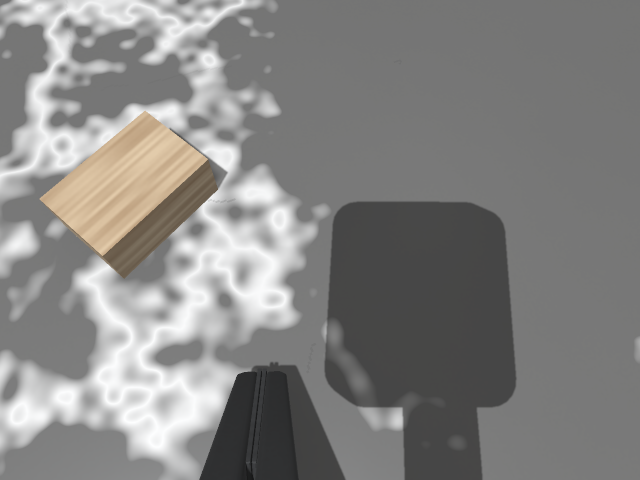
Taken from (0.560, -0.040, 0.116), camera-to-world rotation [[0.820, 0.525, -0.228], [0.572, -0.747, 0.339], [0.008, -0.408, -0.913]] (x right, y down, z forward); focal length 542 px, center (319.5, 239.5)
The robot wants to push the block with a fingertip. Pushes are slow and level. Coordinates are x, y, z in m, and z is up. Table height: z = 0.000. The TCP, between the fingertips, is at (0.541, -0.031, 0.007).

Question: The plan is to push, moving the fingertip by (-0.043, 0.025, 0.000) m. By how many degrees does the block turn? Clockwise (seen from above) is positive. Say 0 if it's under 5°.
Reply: -22

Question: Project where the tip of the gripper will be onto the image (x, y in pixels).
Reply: (181, 187)

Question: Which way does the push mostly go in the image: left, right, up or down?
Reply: up
